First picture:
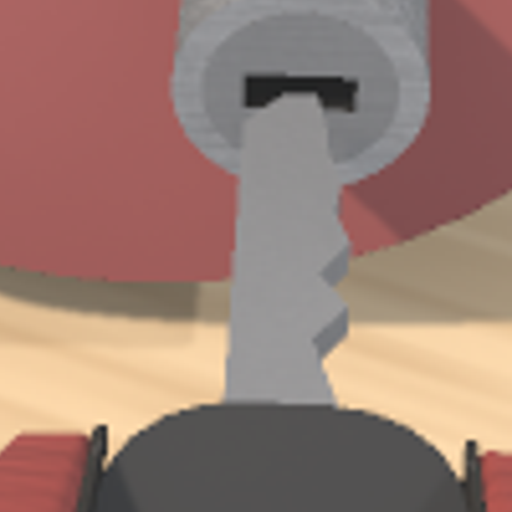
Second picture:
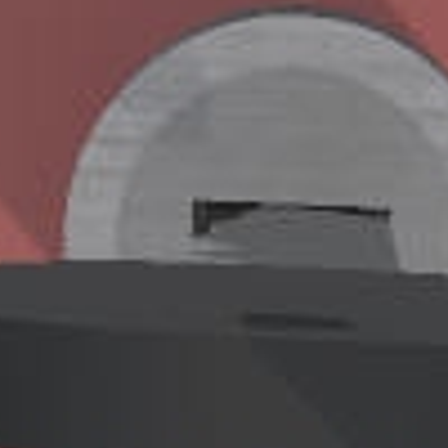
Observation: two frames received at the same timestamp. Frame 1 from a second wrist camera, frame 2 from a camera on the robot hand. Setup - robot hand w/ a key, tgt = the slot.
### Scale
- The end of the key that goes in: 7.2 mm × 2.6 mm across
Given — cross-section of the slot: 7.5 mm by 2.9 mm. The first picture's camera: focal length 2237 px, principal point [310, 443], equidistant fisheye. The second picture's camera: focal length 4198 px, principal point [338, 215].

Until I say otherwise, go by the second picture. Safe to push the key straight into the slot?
Yes. It's lined up and straight, so guide it straight in.
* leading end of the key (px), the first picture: [300, 110]
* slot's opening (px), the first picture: [300, 92]
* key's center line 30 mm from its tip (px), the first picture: [285, 443]
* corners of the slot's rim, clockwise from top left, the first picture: [244, 73], [358, 78], [355, 111], [243, 106]
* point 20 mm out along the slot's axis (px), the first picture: [291, 298]
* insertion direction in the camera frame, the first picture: [0.02, -0.73, 0.68]
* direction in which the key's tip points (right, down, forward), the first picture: [0.03, -0.73, 0.68]
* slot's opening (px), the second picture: [290, 241]
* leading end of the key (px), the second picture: [288, 242]
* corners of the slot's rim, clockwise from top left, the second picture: [193, 199], [391, 208], [387, 283], [189, 274]
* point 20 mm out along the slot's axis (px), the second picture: [288, 295]
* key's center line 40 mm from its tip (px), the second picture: [283, 367]
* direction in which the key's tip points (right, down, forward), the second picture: [-0.01, -0.08, 1.00]
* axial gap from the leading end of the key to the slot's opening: 2 mm
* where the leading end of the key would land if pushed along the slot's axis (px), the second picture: [289, 238]
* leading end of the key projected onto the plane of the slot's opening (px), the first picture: [301, 93]
